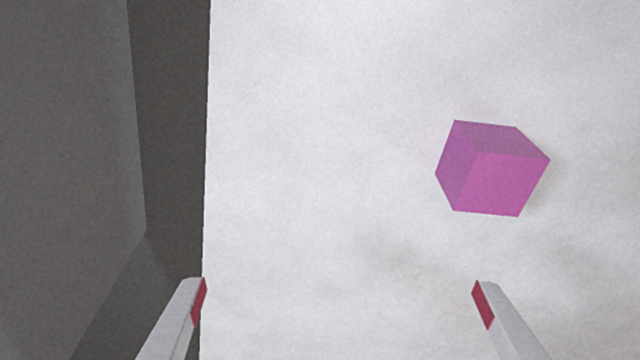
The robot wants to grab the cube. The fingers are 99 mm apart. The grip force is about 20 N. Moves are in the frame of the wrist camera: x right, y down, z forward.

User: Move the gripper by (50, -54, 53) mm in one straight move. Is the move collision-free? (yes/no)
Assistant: no
